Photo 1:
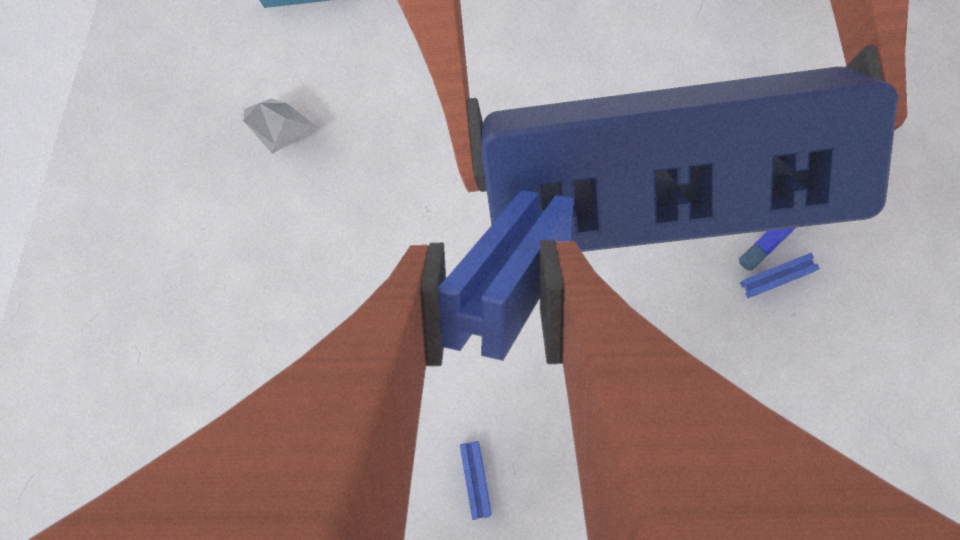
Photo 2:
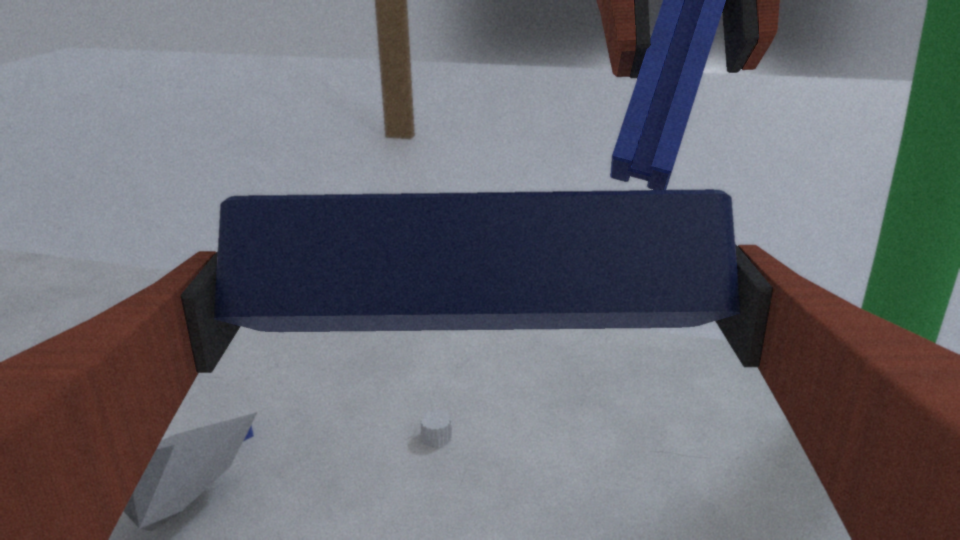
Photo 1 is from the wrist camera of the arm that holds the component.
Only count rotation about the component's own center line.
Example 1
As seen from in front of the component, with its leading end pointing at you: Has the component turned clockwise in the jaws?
No
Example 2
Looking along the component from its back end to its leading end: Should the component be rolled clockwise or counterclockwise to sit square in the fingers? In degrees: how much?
Counterclockwise, 2°
